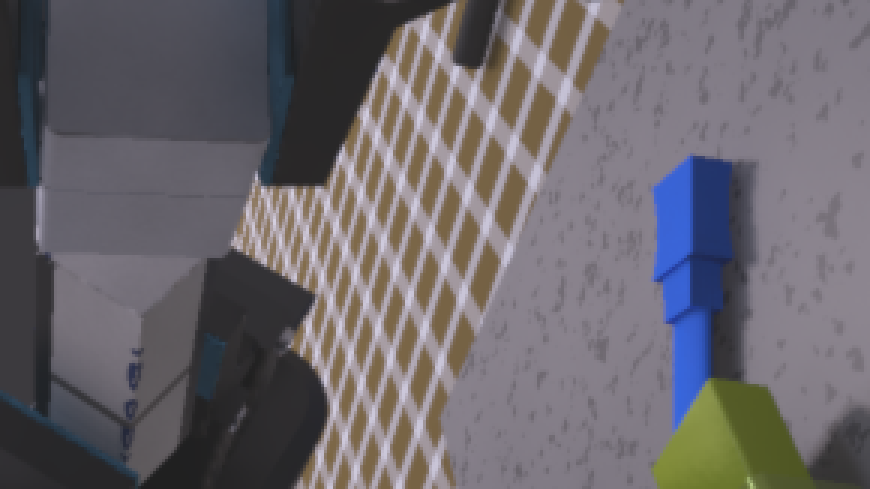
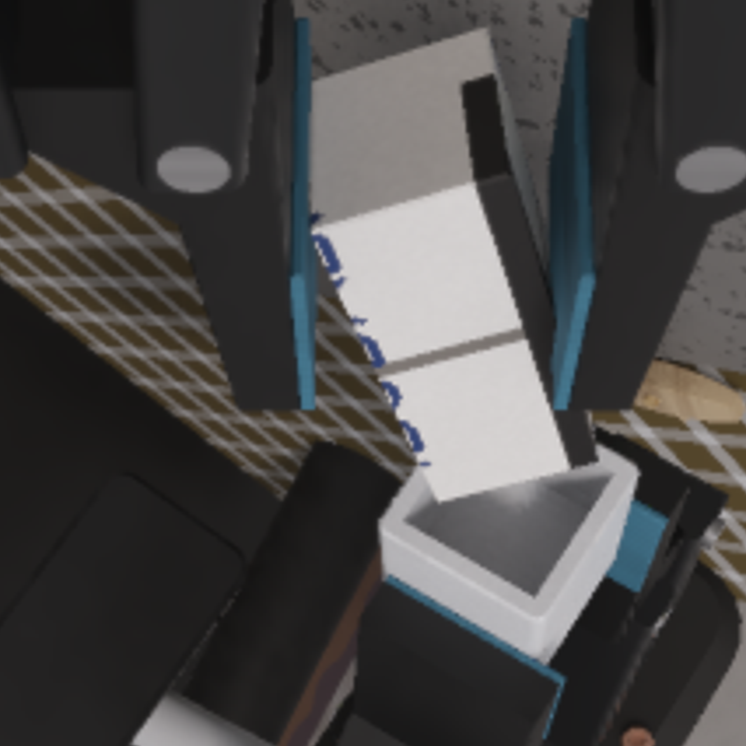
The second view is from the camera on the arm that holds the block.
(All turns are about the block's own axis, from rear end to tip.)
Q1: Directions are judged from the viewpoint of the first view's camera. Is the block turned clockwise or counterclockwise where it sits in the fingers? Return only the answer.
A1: Clockwise
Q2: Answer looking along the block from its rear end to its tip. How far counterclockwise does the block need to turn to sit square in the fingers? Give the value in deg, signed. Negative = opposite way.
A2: -5
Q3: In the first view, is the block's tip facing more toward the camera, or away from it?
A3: Toward
